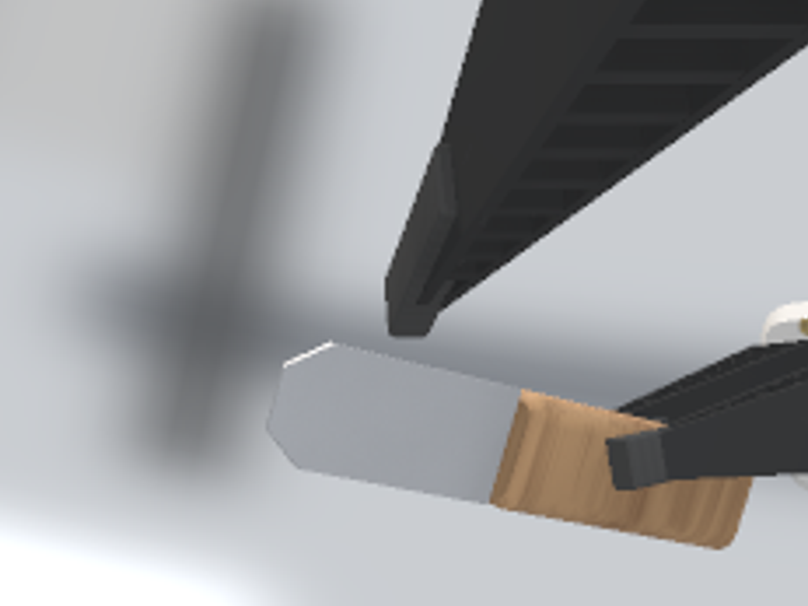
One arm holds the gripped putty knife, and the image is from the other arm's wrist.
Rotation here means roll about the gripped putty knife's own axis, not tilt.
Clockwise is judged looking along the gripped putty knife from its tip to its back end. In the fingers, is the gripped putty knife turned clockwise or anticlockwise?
clockwise

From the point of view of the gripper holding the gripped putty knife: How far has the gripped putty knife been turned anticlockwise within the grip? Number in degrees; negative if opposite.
17.6

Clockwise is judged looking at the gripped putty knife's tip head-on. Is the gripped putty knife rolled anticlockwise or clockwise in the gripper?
clockwise
